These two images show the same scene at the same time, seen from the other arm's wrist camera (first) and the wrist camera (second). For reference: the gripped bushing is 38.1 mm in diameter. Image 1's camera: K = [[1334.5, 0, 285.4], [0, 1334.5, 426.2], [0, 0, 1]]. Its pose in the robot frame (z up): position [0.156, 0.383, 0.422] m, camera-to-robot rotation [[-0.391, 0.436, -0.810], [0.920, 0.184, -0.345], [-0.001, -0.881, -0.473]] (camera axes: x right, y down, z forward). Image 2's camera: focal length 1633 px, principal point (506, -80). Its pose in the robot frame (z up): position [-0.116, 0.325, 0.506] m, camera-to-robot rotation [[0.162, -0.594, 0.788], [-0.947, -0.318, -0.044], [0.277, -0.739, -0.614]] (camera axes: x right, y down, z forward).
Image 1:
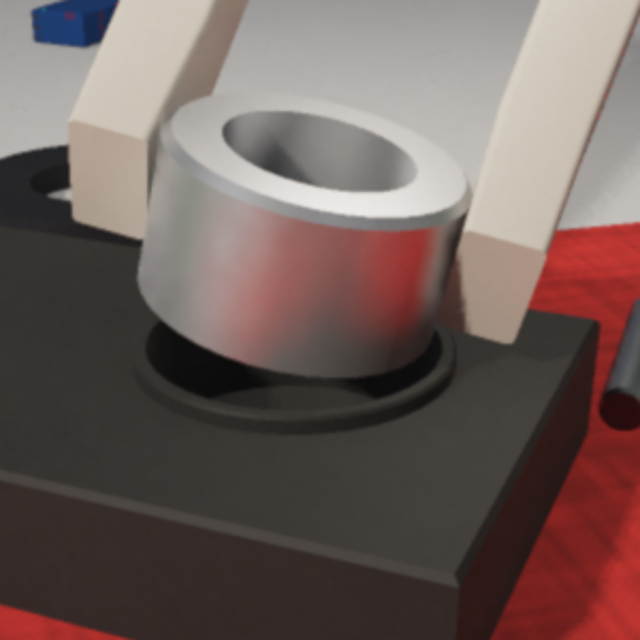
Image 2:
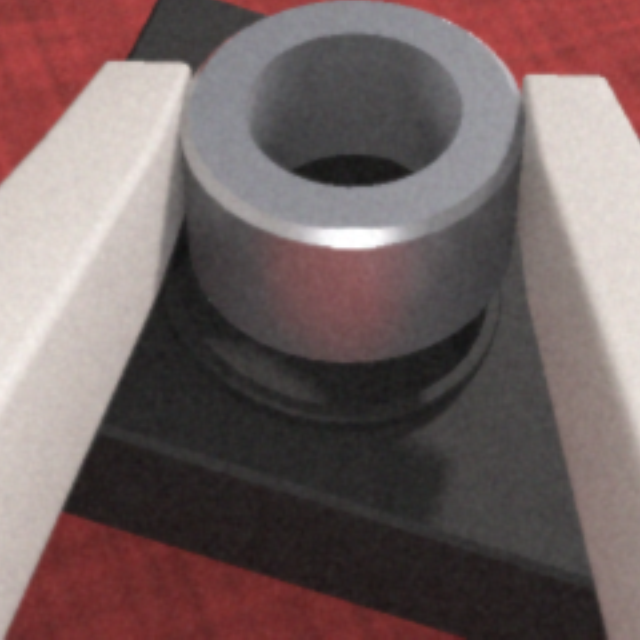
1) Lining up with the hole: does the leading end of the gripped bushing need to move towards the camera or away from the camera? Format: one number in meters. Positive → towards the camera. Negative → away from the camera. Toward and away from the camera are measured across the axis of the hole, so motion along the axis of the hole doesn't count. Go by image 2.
0.001

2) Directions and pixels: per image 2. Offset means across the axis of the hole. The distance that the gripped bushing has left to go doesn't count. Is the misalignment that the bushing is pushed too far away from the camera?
Yes

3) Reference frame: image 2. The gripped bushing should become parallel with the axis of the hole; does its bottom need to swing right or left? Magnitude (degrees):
12.3 degrees left
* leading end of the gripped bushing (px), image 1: (286, 297)
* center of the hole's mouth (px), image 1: (293, 342)
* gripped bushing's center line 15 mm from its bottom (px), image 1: (311, 189)
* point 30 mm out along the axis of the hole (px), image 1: (294, 112)
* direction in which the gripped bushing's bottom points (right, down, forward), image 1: [-0.20, 0.82, 0.53]
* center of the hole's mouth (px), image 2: (334, 264)
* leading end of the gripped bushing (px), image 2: (352, 228)
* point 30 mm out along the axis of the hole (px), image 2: (392, 96)
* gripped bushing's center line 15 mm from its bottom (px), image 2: (354, 138)
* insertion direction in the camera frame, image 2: [-0.28, 0.74, 0.61]
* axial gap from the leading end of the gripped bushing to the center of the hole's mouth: 0.006 m
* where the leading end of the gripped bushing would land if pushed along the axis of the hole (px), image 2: (341, 261)
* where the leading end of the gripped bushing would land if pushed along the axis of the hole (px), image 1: (286, 343)
